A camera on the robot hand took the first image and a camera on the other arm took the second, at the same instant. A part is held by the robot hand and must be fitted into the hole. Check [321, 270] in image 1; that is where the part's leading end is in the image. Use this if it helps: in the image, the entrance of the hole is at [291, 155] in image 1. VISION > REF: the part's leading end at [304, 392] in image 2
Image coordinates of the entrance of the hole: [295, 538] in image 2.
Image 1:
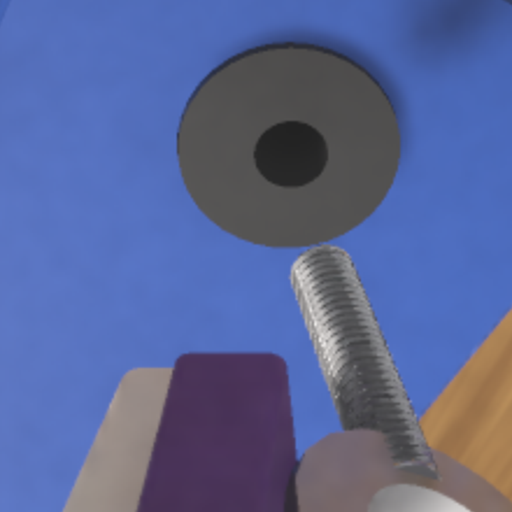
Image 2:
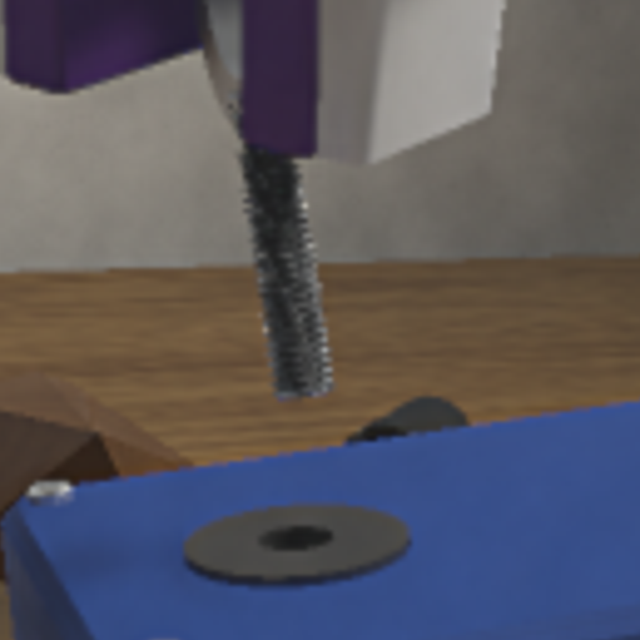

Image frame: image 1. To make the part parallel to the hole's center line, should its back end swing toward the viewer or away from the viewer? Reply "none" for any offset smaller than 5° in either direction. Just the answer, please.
none
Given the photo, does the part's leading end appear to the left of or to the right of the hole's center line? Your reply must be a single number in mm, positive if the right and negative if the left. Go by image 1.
0.5
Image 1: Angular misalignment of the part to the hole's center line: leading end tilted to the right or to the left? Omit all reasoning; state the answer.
Left
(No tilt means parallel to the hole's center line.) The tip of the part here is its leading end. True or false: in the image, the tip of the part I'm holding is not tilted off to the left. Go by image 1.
False
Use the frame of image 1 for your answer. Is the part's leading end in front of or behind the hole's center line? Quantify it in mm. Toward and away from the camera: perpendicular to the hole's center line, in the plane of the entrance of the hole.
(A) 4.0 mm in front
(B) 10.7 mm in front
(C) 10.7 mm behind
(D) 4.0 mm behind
D
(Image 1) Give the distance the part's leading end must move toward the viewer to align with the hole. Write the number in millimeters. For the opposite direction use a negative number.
4.0
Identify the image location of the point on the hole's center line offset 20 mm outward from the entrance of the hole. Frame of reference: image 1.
[318, 284]
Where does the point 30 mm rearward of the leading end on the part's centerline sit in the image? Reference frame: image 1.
[411, 507]
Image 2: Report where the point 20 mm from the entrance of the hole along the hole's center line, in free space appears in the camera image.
[279, 327]
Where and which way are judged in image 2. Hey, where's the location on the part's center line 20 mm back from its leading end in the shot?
[271, 178]
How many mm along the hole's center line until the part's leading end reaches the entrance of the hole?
12.9 mm
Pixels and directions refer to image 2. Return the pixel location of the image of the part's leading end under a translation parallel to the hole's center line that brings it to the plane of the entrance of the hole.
[314, 524]
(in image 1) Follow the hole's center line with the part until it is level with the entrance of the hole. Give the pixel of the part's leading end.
[304, 190]
